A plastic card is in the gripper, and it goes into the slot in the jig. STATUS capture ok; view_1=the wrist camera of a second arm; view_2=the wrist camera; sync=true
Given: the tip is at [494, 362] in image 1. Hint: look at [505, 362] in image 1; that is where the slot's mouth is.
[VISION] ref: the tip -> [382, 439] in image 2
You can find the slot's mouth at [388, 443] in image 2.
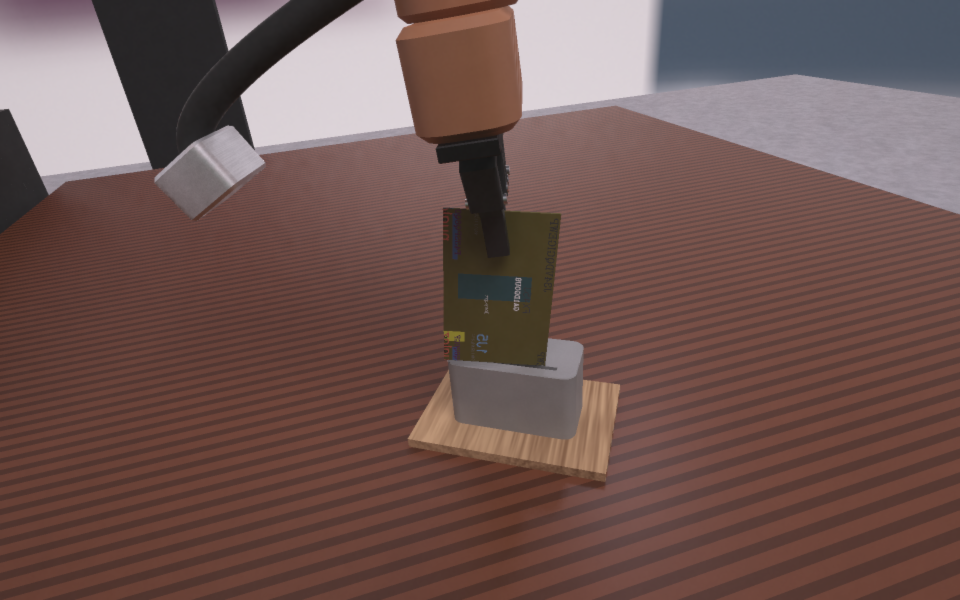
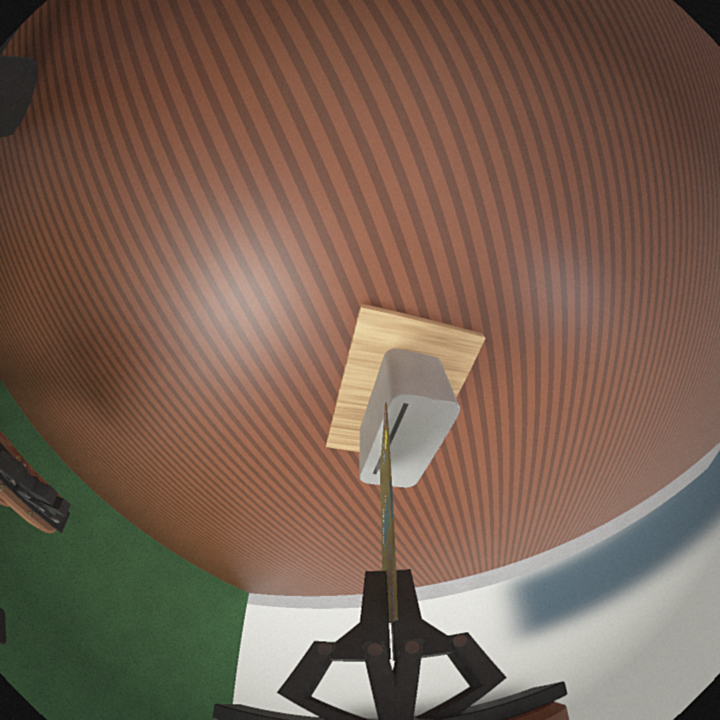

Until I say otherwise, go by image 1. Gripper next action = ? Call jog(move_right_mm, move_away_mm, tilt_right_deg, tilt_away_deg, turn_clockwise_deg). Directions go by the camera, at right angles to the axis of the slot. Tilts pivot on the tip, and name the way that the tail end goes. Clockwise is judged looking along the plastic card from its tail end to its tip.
jog(6.1, 2.9, -6, 1, 14)

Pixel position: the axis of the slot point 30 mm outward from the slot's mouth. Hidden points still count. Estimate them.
[502, 315]

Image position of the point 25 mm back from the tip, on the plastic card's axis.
[496, 323]

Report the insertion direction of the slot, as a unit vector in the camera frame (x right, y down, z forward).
[0.07, 0.87, 0.49]

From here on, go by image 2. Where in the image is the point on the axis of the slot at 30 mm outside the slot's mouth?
[393, 492]

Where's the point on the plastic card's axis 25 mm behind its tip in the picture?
[384, 484]

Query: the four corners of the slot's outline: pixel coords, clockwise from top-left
[403, 402], [408, 403], [376, 474], [372, 473]

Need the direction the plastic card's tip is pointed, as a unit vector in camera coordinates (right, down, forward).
[0.02, -0.61, 0.79]

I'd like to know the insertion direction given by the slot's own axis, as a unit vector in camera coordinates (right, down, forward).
[0.00, -0.53, 0.85]

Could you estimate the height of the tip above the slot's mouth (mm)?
2.8

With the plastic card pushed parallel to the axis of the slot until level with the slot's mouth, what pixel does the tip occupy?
[382, 435]

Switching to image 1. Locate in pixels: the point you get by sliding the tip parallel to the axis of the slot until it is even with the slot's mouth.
[494, 366]
